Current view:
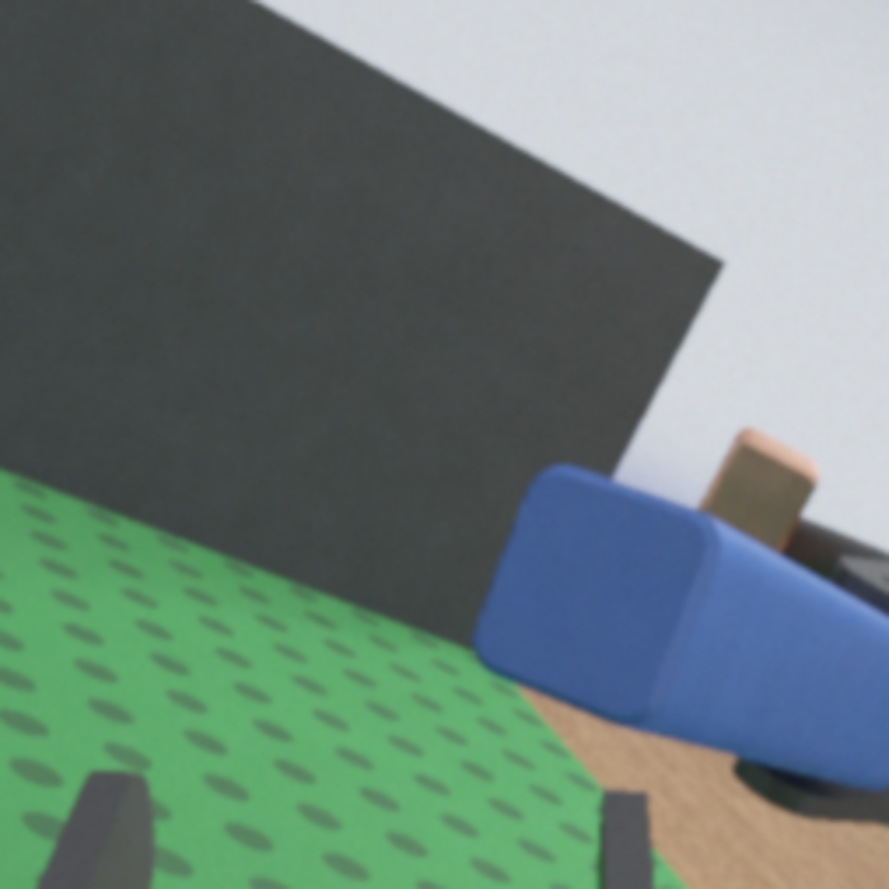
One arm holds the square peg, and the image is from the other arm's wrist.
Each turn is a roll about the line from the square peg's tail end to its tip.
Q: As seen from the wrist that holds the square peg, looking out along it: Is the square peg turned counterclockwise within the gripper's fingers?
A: no
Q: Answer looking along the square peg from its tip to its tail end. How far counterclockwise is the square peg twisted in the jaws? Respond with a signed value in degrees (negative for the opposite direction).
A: 10
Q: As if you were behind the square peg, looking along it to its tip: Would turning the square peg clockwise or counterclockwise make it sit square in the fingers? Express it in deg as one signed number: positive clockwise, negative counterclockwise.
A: -10
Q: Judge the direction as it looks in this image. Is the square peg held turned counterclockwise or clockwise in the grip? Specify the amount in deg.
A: 10° counterclockwise
